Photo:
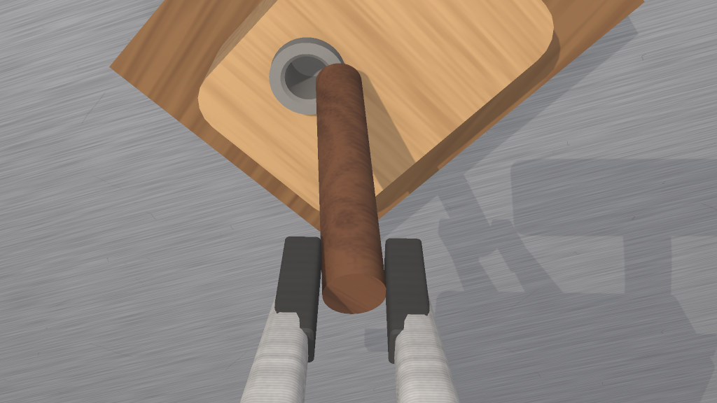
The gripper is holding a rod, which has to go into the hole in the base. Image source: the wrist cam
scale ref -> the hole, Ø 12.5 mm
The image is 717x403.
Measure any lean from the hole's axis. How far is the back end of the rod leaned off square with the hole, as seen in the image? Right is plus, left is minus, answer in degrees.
5°
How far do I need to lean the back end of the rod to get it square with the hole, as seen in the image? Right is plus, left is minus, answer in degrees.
-5°
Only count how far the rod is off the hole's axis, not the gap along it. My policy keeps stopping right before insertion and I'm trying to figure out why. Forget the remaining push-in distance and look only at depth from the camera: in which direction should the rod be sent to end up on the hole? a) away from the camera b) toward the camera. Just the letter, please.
a
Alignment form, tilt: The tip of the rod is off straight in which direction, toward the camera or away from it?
The tip is off straight by 10° toward the camera.
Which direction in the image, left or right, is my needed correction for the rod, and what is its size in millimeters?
Left, 8.4 mm
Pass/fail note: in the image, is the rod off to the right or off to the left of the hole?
Off to the right
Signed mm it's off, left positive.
-8.4 mm
